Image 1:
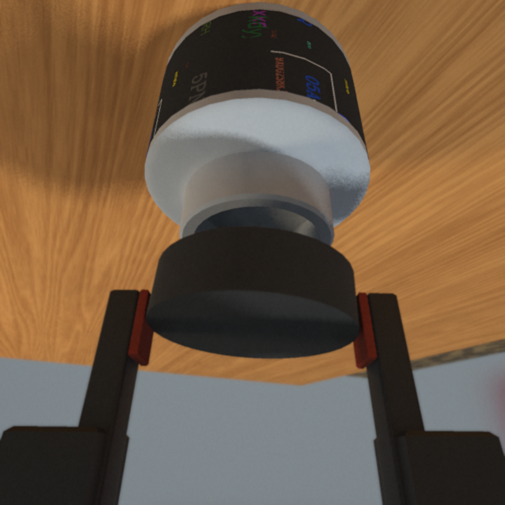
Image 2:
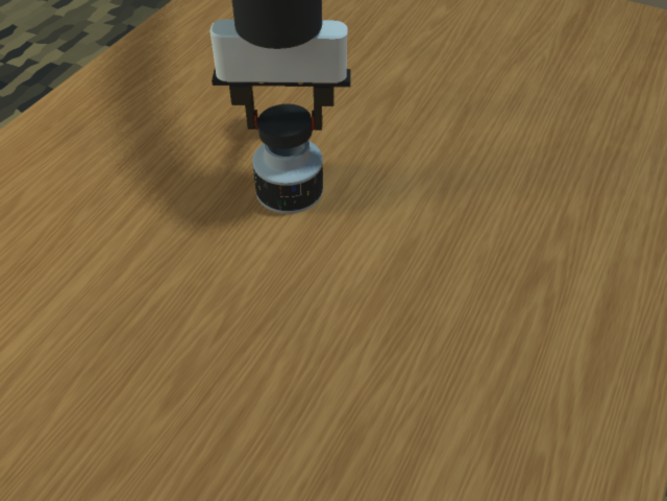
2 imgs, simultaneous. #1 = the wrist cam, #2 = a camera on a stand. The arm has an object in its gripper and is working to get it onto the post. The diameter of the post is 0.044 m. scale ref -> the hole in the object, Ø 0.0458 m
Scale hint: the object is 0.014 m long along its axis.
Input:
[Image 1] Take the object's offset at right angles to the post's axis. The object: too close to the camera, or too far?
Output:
Too close
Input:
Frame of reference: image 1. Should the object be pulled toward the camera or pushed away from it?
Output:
pushed
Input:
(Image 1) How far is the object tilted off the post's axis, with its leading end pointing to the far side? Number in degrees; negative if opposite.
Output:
1
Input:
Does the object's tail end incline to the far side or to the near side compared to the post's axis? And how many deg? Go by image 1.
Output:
1 degree to the near side
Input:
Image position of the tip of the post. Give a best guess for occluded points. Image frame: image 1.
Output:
(256,243)
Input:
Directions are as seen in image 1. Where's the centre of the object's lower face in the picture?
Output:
(255,279)
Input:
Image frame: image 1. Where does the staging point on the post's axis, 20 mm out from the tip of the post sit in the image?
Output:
(256,310)
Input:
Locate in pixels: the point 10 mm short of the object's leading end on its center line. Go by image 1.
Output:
(253,316)
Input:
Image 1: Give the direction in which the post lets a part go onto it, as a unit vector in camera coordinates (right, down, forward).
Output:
[0.01, -0.87, 0.49]
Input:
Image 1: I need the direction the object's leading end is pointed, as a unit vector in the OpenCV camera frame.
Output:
[0.06, -0.86, 0.51]
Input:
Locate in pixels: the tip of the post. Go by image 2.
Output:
(286,144)
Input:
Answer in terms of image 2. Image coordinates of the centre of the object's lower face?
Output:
(285,132)
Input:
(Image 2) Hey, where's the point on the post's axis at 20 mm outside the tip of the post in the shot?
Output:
(285,127)
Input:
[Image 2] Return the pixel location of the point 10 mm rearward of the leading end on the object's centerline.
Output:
(284,123)
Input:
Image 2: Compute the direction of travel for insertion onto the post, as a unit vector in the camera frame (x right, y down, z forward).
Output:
[-0.01, 0.66, 0.75]
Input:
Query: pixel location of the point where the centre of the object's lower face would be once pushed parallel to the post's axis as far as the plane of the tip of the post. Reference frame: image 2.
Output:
(286,142)
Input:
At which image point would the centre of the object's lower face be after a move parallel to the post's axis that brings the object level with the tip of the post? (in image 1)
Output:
(255,239)
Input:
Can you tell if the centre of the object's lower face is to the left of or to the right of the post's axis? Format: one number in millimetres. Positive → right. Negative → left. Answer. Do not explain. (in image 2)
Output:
0.0
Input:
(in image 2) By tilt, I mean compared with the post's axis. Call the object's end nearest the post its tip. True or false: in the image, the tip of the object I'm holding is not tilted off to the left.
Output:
True
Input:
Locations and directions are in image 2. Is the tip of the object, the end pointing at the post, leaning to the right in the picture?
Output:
Yes
